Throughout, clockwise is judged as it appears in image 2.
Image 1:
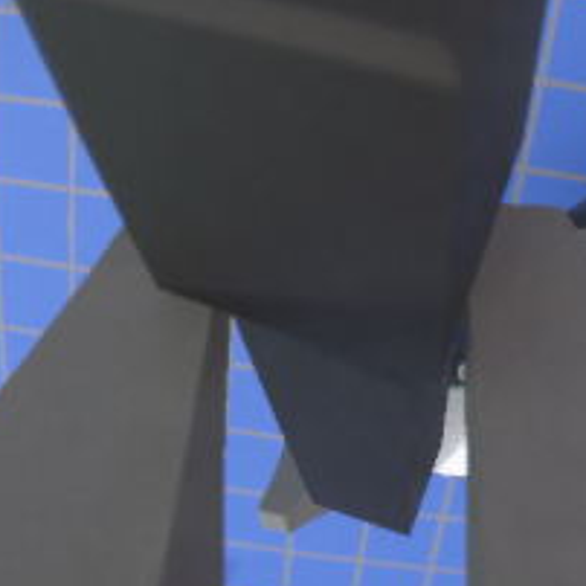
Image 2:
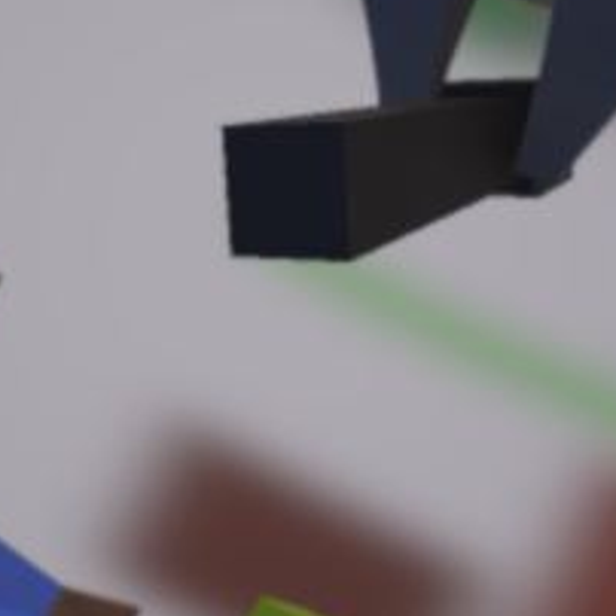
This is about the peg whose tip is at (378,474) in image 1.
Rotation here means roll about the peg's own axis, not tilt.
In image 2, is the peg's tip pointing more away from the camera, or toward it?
toward
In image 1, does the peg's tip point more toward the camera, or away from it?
away
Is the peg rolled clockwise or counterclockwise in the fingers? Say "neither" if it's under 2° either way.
counterclockwise
